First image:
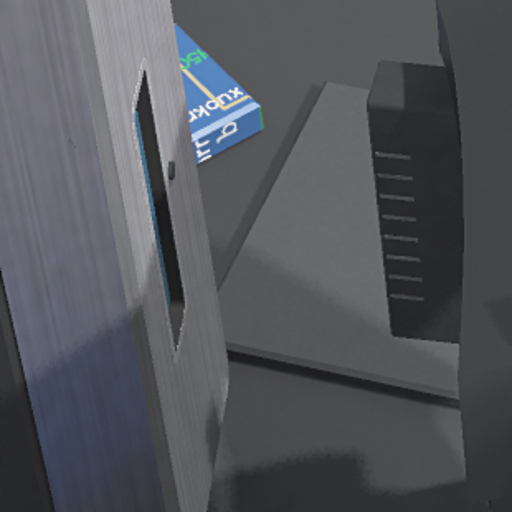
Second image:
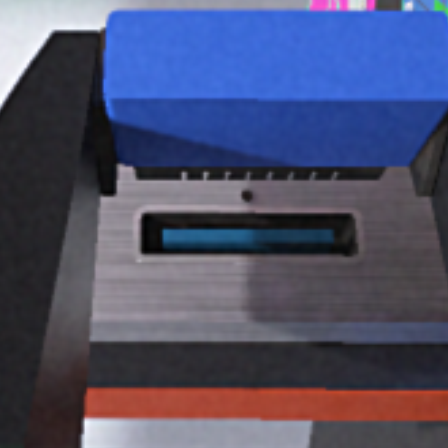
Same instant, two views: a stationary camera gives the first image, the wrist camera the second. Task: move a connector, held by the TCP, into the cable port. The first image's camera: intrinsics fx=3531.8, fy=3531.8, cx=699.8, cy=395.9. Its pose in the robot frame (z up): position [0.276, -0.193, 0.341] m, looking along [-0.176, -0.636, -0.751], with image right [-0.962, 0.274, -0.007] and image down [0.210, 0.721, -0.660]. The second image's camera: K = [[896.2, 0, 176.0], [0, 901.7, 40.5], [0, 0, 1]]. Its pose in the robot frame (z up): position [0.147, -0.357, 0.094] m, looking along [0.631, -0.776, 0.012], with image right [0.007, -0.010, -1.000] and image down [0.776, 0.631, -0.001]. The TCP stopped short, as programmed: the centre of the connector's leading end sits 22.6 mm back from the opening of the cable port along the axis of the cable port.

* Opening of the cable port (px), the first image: (160, 215)
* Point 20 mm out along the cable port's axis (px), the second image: (256, 183)
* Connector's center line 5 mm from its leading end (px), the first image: (433, 207)
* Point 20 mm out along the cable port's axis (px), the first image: (356, 220)
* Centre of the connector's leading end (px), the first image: (385, 202)
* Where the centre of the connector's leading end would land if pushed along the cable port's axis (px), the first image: (164, 196)
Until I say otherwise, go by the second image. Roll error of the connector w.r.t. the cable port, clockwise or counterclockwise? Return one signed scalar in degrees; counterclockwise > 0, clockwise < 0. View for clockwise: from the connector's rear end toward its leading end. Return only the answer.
0.0
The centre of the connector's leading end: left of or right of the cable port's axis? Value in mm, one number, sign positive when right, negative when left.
-1
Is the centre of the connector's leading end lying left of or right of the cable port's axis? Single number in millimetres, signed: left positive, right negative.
1
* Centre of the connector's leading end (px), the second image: (256, 158)
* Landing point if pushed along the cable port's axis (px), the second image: (247, 217)
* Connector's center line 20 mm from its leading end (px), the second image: (268, 103)
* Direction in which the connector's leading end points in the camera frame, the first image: [-0.99, -0.11, 0.10]
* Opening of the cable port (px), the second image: (248, 233)
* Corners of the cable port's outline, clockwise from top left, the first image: (144, 65), (185, 305), (175, 356), (133, 116)
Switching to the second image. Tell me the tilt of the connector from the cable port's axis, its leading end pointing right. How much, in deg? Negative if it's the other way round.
-1.1
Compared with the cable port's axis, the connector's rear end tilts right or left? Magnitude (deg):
Right, 1.1 deg
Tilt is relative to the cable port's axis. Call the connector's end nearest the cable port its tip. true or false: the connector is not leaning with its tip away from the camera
false
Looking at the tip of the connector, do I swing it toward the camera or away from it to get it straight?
Toward
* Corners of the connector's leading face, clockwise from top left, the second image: (136, 135), (376, 135), (380, 181), (134, 180)
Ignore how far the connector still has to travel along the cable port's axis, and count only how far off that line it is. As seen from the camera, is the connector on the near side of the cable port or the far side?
far
